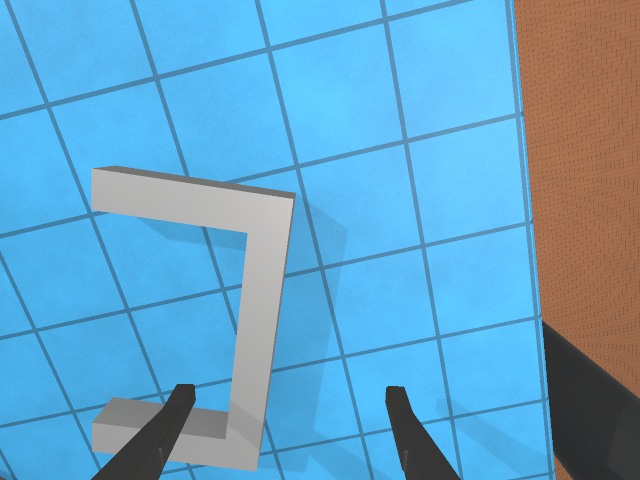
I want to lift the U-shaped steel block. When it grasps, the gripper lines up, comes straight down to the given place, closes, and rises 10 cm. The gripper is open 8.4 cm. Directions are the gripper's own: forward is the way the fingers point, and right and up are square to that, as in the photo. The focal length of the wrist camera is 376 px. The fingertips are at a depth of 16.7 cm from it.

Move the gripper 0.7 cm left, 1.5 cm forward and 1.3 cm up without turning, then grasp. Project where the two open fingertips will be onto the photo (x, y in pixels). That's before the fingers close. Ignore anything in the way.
(189, 346) and (367, 348)

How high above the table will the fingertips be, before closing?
0.7 cm

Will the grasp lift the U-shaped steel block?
Yes.

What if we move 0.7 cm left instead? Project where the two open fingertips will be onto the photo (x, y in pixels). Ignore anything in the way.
(180, 392) and (370, 394)
